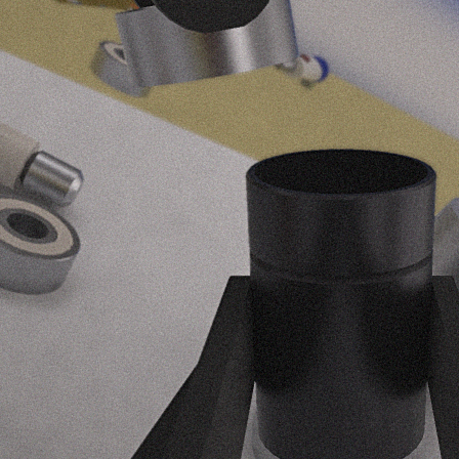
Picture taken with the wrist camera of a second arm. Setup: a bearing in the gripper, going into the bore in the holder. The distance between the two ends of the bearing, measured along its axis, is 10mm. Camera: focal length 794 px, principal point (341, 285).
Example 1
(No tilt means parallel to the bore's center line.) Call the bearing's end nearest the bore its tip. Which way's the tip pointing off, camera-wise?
Toward the camera.

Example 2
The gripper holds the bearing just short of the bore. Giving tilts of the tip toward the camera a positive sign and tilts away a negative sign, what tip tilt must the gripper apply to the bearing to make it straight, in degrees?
-2°

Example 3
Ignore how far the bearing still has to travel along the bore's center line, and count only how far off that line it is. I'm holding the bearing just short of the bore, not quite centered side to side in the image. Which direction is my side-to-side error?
Leftward.

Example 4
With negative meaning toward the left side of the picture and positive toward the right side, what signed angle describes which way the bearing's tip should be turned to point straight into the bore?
-9°

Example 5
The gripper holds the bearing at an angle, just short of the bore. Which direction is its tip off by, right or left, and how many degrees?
Right, 9 degrees

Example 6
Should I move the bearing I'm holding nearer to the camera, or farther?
I should move it nearer.

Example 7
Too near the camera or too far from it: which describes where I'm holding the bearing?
Too far from it.

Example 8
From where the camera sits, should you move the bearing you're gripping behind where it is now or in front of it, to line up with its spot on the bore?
In front
